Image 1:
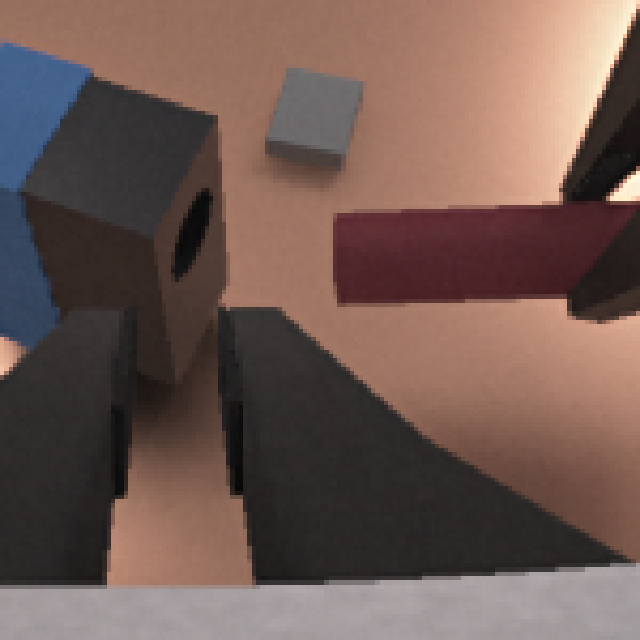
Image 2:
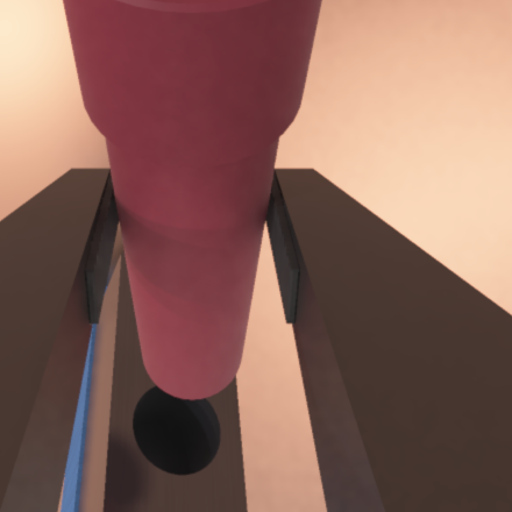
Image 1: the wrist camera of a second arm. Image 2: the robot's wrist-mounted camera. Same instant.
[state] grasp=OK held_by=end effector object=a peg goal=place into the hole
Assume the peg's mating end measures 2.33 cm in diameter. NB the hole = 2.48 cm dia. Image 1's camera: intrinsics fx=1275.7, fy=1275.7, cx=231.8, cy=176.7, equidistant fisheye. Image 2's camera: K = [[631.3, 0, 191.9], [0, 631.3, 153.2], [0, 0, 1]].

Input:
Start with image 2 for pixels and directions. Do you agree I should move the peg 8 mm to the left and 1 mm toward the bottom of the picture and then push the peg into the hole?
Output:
Not yet. That move goes the wrong way. Swing the peg's back end 18.2° to the right and 10.0° toward the top of the picture, pivoting on its tip. Move the peg 8 mm to the right and 1 mm toward the bottom of the picture. Then guide it straight in.
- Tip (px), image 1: (338, 259)
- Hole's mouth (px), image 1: (192, 234)
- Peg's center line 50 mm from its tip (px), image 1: (539, 251)
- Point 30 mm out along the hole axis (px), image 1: (303, 273)
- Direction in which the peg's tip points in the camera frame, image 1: [-0.98, 0.05, 0.21]
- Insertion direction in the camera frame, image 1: [-0.92, -0.31, 0.25]
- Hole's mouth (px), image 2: (177, 426)
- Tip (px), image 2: (192, 347)
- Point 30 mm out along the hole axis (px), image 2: (215, 372)
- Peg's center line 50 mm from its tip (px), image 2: (192, 236)
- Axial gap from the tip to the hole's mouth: 36 mm
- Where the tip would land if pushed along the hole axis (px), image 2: (149, 417)
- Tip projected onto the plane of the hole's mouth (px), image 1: (205, 213)
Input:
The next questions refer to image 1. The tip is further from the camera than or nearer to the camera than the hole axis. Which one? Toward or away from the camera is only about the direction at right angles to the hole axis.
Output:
Further
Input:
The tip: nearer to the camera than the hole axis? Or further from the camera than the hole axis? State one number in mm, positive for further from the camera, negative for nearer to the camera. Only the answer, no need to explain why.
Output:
5
